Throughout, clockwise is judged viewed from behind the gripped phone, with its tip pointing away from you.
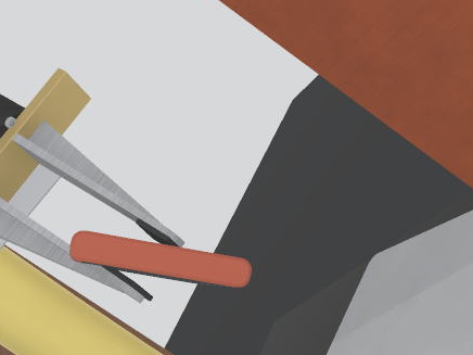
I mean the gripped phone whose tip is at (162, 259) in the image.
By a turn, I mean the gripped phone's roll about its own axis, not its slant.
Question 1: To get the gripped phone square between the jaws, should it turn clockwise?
no
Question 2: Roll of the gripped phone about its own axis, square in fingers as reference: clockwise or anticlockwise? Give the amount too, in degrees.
clockwise, 26°
